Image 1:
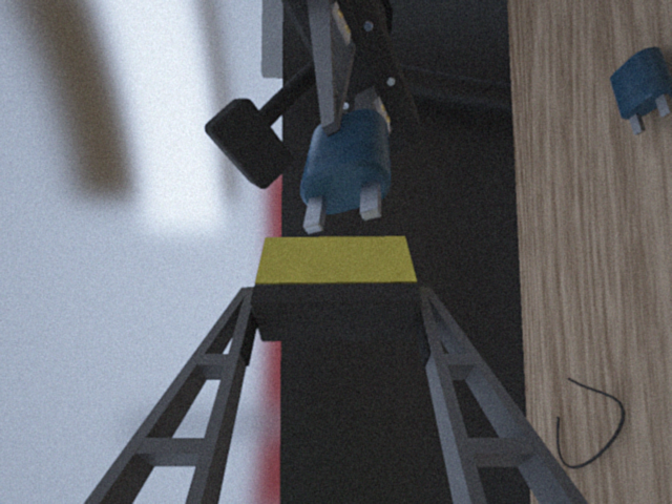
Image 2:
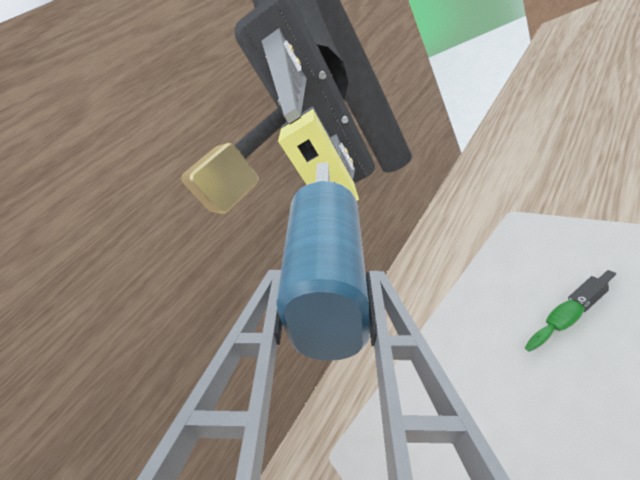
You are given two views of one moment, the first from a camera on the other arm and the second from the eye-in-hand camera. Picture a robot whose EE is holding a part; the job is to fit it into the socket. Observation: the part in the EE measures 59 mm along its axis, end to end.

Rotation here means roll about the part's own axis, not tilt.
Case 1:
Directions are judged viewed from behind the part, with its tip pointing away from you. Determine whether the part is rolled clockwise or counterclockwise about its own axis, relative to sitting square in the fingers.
Counterclockwise
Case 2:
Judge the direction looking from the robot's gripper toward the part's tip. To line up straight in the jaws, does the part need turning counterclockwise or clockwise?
Clockwise
